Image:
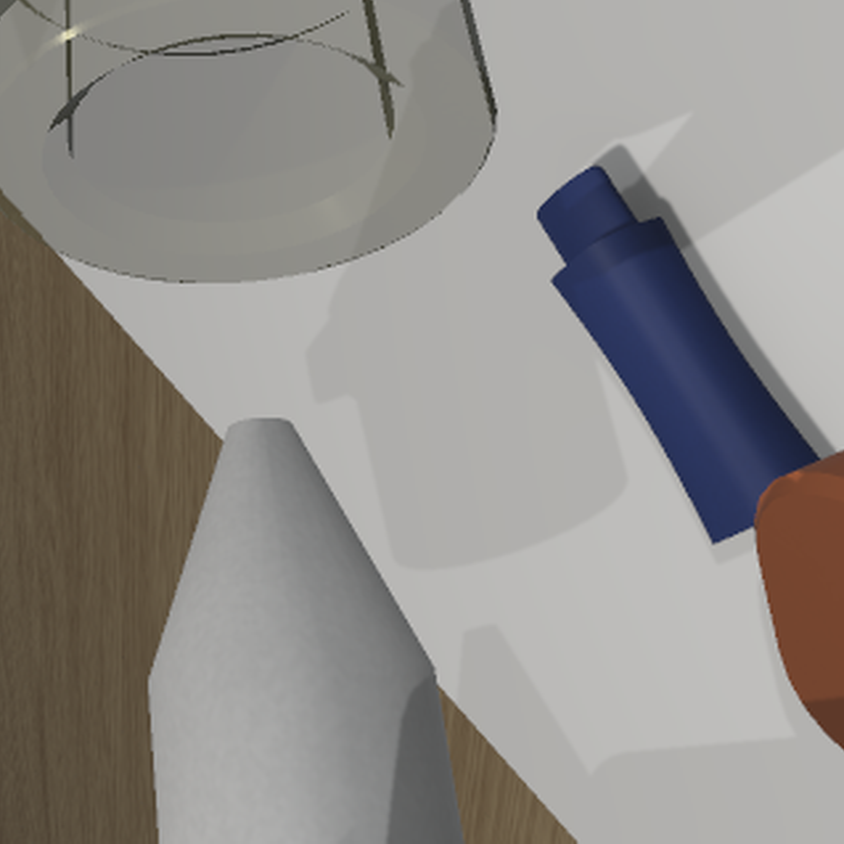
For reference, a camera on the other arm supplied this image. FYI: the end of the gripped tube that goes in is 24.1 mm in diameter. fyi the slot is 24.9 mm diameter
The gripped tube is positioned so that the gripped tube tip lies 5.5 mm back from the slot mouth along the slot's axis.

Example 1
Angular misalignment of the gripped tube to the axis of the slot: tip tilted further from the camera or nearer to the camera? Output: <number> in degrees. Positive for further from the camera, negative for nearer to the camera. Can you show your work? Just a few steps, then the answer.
If it were straight, the gripped tube would be seen about 66° from end-on
It's seen about 73° from end-on
Its tail end leans 73 - 66 = 7° further from the camera, so its tip points nearer to the camera
=> -7
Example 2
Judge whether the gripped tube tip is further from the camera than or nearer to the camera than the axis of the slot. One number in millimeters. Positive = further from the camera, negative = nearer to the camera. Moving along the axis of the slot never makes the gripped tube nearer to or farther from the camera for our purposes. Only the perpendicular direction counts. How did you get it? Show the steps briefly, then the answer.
Tip at x=260, y=427, slot at x=231, y=157
Gap along the axis ≈ 5.5 mm
Pushed straight in, it lands at x=254, y=373
Its miss has a component of 214.5 px further from the camera
Scale that way ≈ 5.83 px/mm
Offset = 214.5 / 5.83 = 36.8 mm
=> 36.8
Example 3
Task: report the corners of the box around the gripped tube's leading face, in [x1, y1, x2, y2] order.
[227, 417, 292, 437]
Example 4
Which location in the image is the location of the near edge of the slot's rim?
x=220, y=57
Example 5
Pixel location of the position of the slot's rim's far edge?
x=240, y=242
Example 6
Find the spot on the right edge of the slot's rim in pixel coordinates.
x=398, y=142
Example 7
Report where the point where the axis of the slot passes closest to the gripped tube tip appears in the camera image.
x=237, y=218
